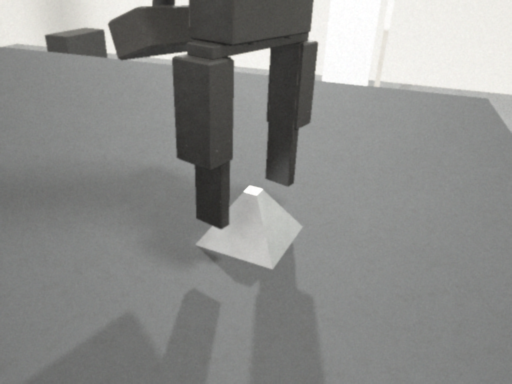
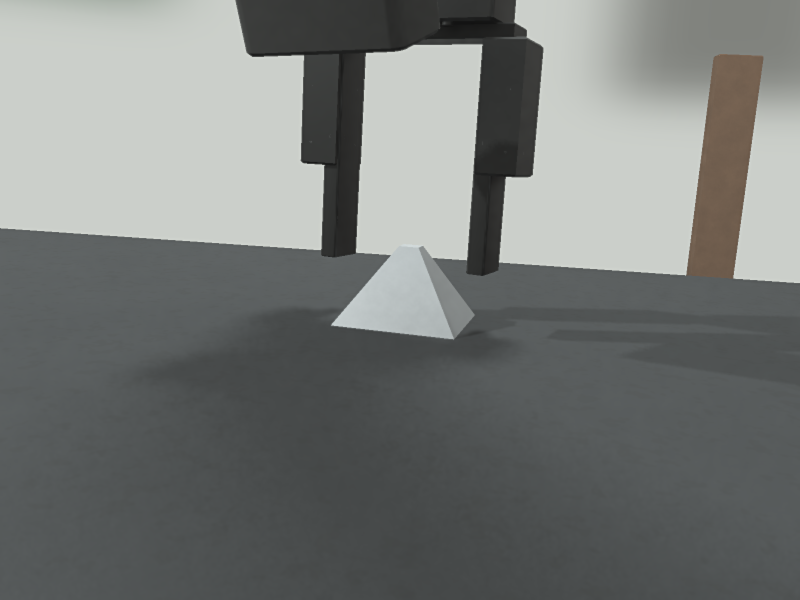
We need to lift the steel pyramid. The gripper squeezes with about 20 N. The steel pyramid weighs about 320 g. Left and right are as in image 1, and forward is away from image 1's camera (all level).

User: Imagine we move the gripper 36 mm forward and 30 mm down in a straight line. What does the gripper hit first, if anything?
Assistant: The steel pyramid
